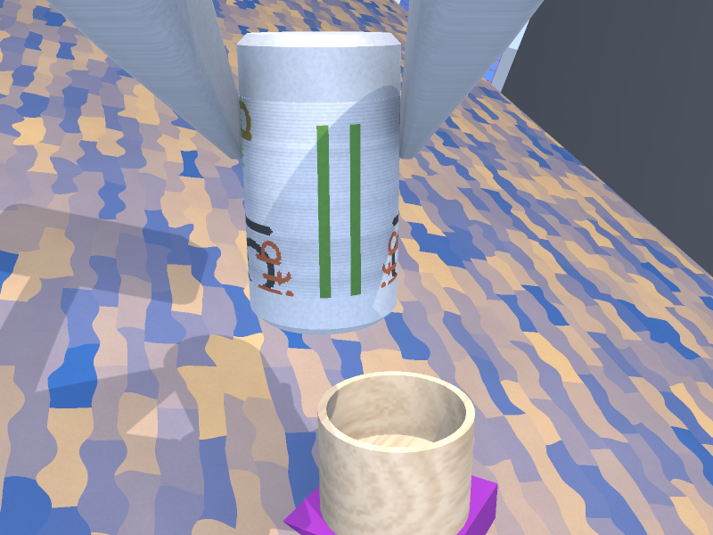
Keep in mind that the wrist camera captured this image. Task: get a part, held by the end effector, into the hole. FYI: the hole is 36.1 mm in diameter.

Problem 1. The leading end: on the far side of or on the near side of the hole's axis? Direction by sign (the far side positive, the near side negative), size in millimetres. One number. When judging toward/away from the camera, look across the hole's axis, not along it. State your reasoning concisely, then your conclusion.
Leading end at (324, 308), hole at (396, 407)
Gap along the axis ≈ 35.3 mm
Pushed straight in, it lands at (326, 446)
Its miss has a component of 38.4 px to the near side
Scale that way ≈ 2.17 px/mm
Offset = 38.4 / 2.17 = 17.7 mm
Answer: -17.7

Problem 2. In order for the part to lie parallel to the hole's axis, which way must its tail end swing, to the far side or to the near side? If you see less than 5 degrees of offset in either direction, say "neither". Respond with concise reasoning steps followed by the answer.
Leading end at (324, 308)
50 mm back along its center line: (319, 75)
If it were straight, that would be at (319, 75)
The difference has a component of 0.5 px to the far side
At about 0.56 px/mm, that's 0.5 / 0.56 = 0.9 mm
Its tail end leans asin(0.9 / 50) = 1° that way, so its leading end points to the near side
Answer: neither

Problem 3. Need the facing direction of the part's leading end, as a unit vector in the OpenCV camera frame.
[0.00, 0.95, 0.32]

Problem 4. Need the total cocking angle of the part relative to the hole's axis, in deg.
1 degree
